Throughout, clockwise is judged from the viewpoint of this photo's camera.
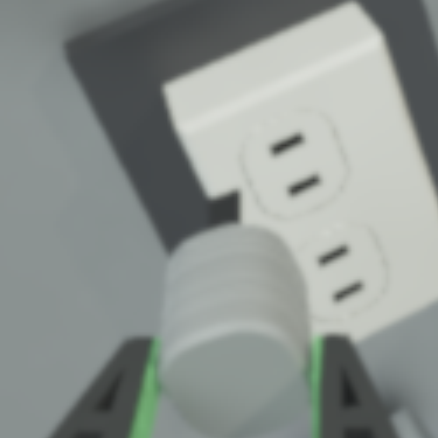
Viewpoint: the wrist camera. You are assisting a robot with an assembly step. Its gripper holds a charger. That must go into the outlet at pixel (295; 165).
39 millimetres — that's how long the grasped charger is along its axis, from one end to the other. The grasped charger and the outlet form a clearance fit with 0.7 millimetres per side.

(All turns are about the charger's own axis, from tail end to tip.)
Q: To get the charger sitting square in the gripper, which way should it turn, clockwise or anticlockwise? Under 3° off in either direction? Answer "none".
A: clockwise

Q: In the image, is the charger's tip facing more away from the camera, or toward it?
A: away

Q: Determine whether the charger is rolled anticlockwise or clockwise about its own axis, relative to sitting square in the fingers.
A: anticlockwise
